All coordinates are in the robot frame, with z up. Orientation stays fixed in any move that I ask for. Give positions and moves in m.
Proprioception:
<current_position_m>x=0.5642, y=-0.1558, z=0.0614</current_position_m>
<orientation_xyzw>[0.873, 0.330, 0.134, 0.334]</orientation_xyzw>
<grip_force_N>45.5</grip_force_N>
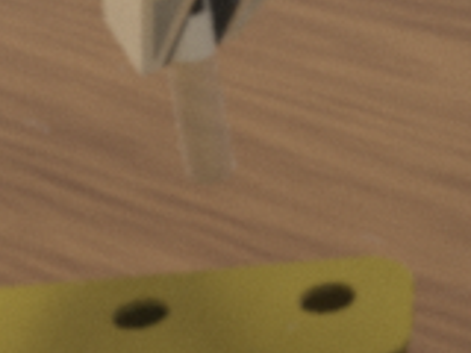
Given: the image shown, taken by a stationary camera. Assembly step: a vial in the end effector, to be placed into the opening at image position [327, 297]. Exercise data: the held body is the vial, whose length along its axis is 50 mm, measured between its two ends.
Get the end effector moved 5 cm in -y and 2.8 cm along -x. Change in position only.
x=-0.0280, y=-0.0500, z=0.0000
